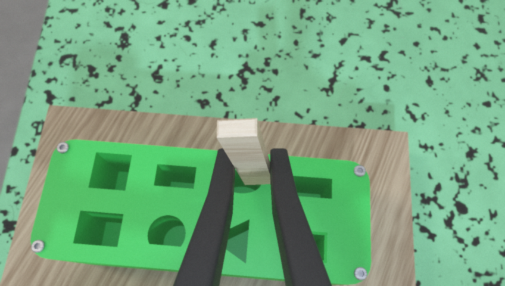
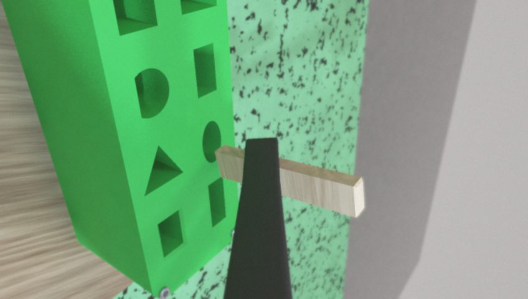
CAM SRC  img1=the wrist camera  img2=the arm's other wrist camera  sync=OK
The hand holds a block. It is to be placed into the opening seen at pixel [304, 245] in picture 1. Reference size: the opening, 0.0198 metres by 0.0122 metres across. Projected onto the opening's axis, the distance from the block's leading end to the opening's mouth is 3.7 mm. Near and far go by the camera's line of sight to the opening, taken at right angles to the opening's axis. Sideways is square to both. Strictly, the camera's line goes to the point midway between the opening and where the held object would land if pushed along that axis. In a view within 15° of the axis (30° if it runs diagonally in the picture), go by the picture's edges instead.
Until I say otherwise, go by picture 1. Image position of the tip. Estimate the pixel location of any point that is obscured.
[259, 178]
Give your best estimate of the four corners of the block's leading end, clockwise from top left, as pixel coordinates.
[246, 174], [271, 173], [271, 182], [246, 183]
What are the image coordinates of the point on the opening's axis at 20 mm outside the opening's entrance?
[310, 241]
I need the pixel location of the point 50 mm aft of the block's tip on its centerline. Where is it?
[245, 146]
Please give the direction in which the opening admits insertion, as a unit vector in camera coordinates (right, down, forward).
[0.00, 0.33, 0.94]
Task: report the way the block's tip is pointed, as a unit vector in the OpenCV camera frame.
[0.13, 0.34, 0.93]
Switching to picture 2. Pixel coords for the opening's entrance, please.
[173, 235]
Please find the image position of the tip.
[221, 160]
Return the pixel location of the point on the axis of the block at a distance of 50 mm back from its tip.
[313, 185]
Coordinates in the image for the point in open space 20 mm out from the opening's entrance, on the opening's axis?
[205, 253]
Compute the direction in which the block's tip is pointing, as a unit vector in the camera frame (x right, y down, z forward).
[-0.79, -0.18, 0.59]
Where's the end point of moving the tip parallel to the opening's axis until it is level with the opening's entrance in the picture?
[215, 158]
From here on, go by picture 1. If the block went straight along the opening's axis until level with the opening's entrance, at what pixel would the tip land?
[259, 180]
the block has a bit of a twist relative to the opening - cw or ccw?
ccw
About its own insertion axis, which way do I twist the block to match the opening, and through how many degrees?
Clockwise, through 5 degrees.
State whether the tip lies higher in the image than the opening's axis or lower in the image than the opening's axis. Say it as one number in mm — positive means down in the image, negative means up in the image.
-33.2
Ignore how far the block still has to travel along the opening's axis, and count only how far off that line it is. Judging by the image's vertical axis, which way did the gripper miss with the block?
Up
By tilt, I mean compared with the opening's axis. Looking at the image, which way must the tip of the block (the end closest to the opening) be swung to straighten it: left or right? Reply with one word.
left
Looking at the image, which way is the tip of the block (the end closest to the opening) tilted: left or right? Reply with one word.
right
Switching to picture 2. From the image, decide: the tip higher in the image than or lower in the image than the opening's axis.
Higher
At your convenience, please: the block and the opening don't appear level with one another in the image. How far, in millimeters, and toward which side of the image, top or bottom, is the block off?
Toward the top, 39.9 mm
